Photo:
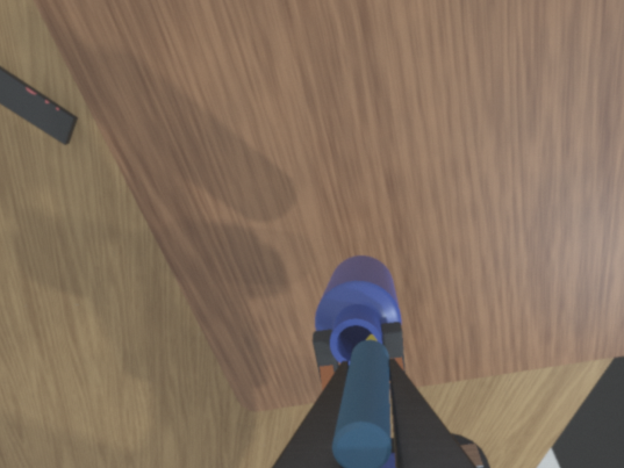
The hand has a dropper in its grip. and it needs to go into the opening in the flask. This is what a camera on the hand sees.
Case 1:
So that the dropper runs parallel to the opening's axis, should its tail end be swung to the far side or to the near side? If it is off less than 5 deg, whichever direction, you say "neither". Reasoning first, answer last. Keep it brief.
If it were straight, the dropper would be seen about 19° from end-on
It's seen about 17° from end-on
Its tail end leans 19 - 17 = 2° to the near side, so its tip points to the far side
Final answer: neither
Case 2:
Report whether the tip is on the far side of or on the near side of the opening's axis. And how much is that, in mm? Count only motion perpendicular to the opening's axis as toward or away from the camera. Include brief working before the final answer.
Tip at [371, 336], opening at [356, 344]
Gap along the axis ≈ 6.8 mm
Pushed straight in, it lands at [371, 331]
Its miss has a component of 13.3 px to the near side
Scale that way ≈ 2.32 px/mm
Offset = 13.3 / 2.32 = 5.7 mm
Final answer: Near side, 5.7 mm
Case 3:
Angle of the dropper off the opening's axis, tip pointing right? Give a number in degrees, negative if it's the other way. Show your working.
Tip at [371, 336]
50 mm back along its center line: [367, 389]
If it were straight, that would be at [371, 393]
The difference has a component of 4.9 px left
At about 3.54 px/mm, that's 4.9 / 3.54 = 1.4 mm
Its tail end leans asin(1.4 / 50) = 2° that way, so its tip points right
Final answer: 2
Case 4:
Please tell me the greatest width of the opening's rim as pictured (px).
39 px
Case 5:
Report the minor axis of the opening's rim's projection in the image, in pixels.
37 px
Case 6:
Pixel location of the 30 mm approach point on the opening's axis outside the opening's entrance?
[352, 373]
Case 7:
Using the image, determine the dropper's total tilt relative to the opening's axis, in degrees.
2 deg
